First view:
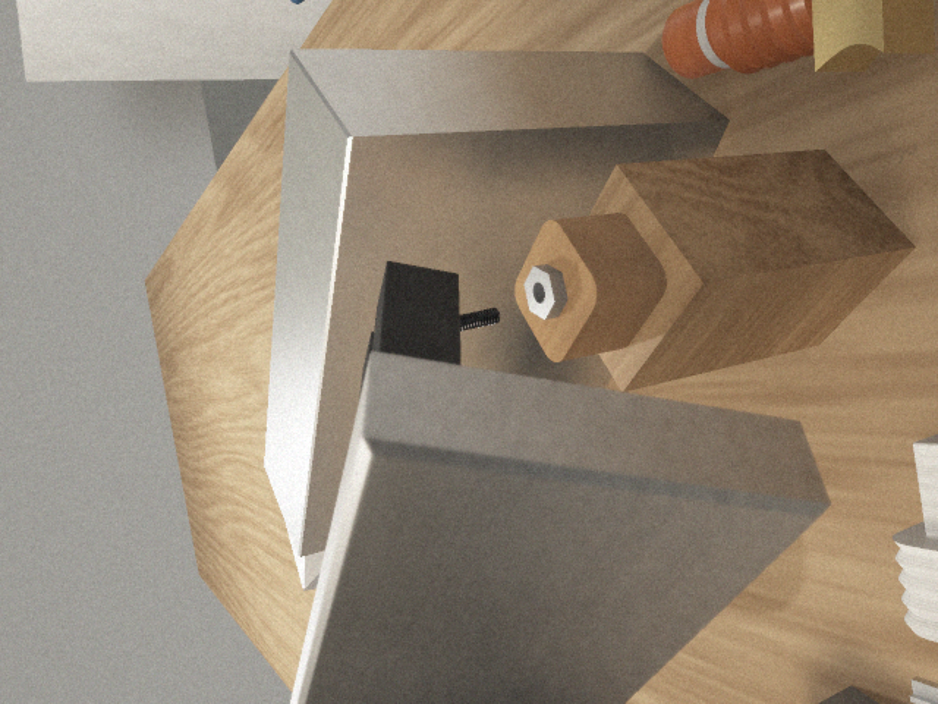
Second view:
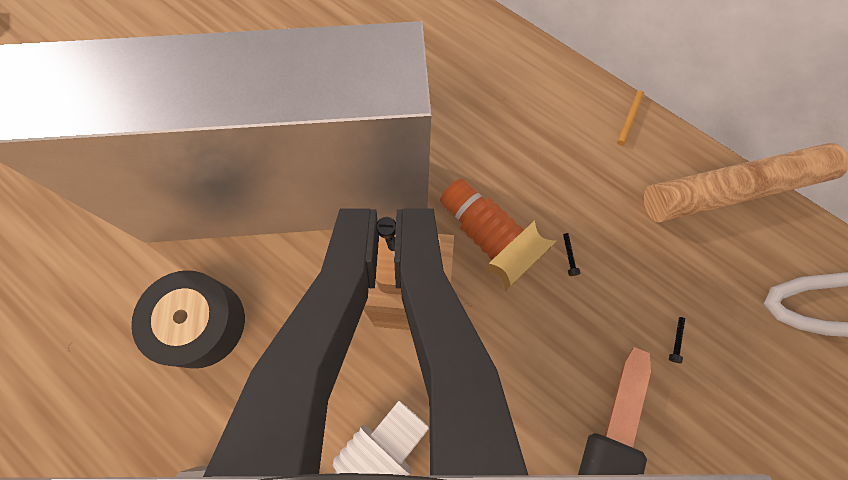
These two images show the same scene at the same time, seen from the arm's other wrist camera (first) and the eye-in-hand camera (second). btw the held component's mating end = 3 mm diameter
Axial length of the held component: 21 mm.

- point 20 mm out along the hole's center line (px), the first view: (438, 308)
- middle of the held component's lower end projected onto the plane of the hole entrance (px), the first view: (530, 309)
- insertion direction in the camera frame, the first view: [0.87, -0.16, 0.46]
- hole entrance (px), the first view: (538, 292)
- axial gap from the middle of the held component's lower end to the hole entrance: 7.2 mm
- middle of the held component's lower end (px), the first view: (496, 315)
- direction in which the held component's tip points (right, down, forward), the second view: [0.02, 0.28, 0.96]
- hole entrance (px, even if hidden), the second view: (407, 254)

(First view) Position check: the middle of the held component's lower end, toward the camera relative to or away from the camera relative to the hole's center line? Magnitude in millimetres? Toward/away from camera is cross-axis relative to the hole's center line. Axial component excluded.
3.7 mm away

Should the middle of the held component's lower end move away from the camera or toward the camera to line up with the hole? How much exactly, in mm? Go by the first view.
3.7 mm toward
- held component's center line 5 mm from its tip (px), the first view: (472, 320)
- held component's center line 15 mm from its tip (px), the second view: (388, 232)
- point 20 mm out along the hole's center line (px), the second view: (406, 234)
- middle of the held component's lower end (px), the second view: (392, 246)
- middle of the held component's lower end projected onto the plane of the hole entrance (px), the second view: (393, 253)
